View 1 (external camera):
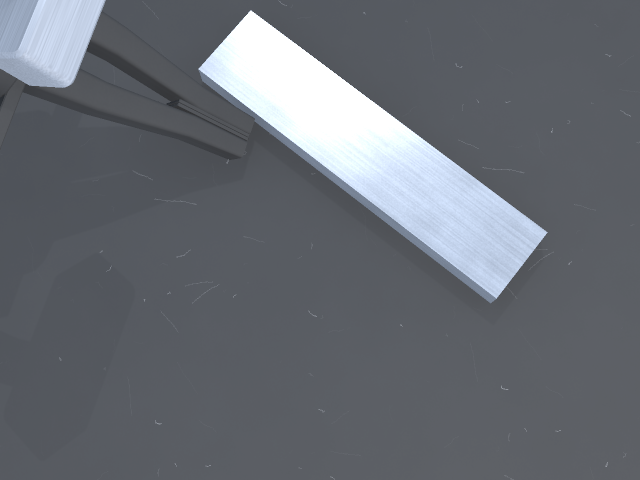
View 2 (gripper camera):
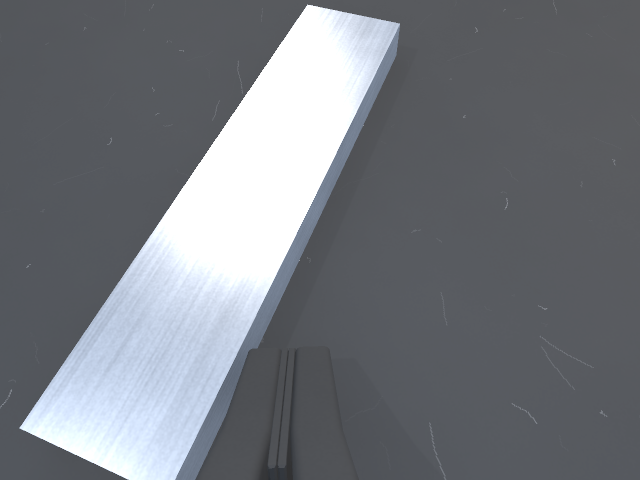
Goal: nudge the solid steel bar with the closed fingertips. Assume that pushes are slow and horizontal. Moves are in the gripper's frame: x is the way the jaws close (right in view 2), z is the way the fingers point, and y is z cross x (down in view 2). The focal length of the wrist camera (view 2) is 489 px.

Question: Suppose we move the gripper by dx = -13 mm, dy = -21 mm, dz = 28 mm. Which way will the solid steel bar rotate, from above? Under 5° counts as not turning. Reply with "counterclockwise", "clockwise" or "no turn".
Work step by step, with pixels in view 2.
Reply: The push goes from (290, 370) to (248, 258).
In view 2, it goes mostly up.
The center of mass is at (262, 188).
The push's line passes left of the center of mass.
Pushing up, left of the center of mass, turns it clockwise.
Answer: clockwise
